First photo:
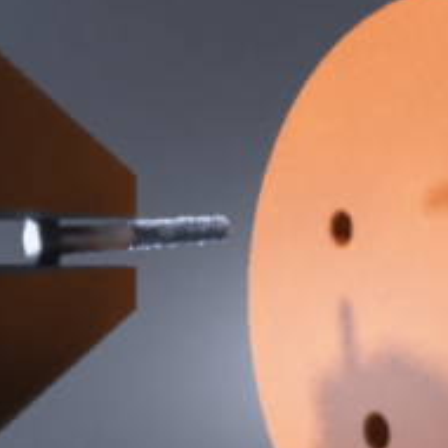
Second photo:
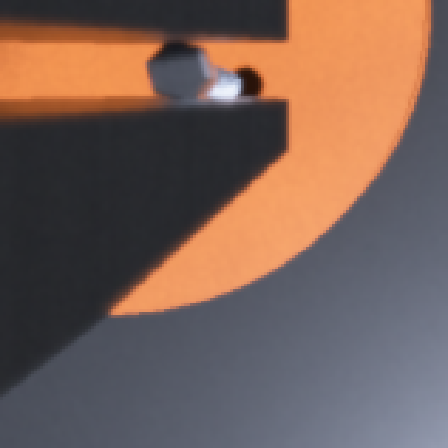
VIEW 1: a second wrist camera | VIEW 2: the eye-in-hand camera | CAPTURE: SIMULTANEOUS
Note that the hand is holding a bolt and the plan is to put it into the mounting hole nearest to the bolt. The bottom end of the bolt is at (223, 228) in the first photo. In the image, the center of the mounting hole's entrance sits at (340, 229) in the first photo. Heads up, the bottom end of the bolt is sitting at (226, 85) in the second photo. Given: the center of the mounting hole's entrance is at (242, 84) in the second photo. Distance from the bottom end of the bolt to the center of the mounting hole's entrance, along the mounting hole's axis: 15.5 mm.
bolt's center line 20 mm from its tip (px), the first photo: (46, 241)
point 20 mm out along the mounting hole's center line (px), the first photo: (193, 227)
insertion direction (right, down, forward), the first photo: [0.78, 0.00, 0.62]
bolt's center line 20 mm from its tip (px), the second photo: (181, 71)
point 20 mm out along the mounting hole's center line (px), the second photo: (200, 87)
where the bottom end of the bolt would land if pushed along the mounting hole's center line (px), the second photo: (255, 83)
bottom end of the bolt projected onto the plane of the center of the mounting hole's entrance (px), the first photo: (333, 229)
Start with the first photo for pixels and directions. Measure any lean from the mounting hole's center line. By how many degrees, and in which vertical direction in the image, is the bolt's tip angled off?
4.1° up
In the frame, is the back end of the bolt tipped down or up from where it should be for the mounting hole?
down
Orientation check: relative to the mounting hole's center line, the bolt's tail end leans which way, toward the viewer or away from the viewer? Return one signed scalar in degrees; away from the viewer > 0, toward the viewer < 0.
1.5
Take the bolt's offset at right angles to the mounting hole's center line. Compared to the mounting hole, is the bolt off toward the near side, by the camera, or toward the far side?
Toward the far side, 1 mm.
